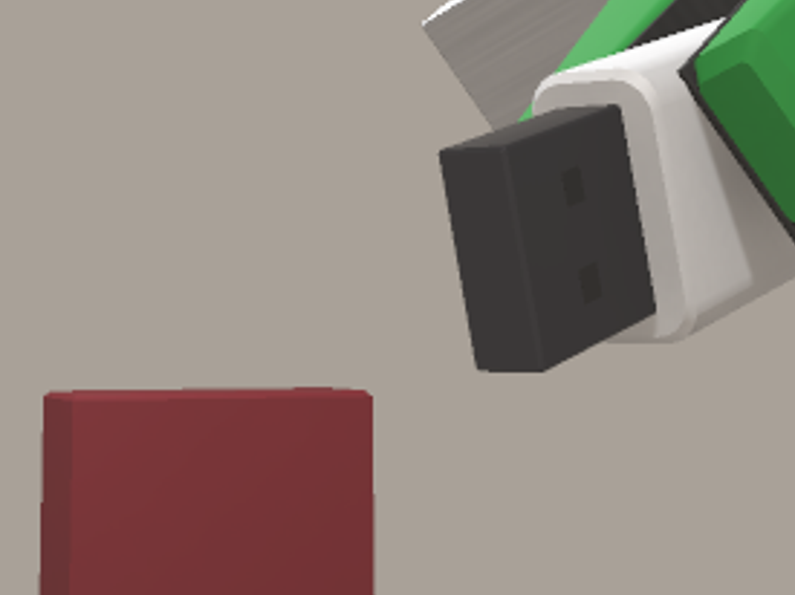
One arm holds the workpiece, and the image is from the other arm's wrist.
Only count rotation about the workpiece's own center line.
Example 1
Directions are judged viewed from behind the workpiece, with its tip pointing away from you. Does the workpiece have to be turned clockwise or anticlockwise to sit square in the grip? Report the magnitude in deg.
clockwise, 20 deg
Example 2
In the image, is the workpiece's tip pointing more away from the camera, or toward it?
toward
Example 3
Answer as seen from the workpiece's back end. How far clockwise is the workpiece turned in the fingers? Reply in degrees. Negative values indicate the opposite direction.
-20
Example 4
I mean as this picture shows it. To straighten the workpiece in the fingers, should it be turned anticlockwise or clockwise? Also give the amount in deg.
anticlockwise, 20 deg
